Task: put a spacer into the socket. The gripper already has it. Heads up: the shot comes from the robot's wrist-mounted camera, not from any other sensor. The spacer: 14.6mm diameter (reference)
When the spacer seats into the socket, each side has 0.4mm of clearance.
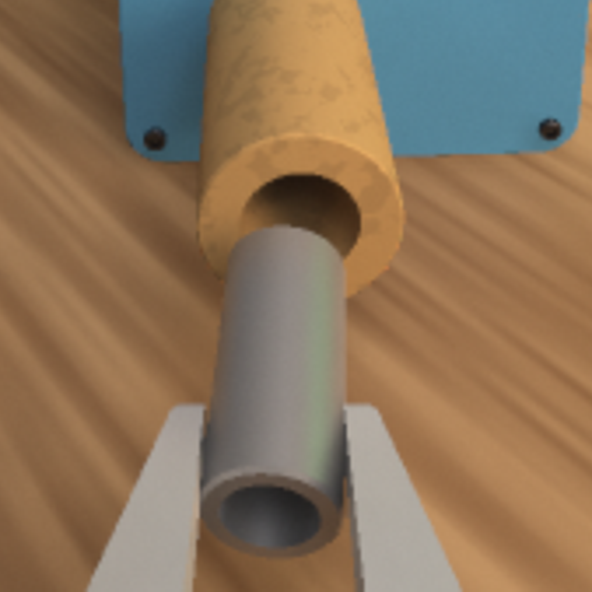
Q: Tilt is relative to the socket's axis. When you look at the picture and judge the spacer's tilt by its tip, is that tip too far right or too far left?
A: The tip is too far right.

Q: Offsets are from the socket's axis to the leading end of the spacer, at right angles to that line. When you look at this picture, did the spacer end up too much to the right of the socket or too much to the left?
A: left

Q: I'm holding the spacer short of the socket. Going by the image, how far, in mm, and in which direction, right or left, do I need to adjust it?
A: 2.2 mm, right

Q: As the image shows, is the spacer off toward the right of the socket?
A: No

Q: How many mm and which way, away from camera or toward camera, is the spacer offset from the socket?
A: 3.8 mm away from the camera.

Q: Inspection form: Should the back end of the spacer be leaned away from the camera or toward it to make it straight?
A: The back end should be leaned 8° toward the camera.
